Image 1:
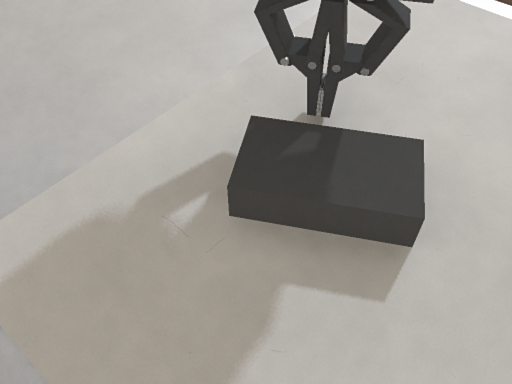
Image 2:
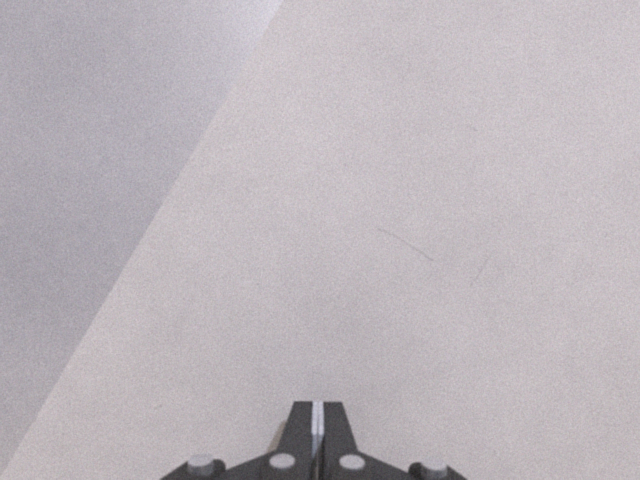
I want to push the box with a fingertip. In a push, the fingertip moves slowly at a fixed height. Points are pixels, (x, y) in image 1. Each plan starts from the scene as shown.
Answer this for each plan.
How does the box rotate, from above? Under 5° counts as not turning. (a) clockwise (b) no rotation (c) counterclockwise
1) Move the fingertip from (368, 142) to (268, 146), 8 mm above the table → c
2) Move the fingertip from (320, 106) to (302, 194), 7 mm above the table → c
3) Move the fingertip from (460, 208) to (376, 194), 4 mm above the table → b
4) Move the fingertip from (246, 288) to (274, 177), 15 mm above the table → a
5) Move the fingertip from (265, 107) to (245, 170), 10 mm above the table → c
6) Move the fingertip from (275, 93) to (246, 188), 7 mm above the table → c
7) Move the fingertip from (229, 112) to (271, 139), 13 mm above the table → b
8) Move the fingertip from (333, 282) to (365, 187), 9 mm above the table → c
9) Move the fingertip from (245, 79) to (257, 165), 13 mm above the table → c
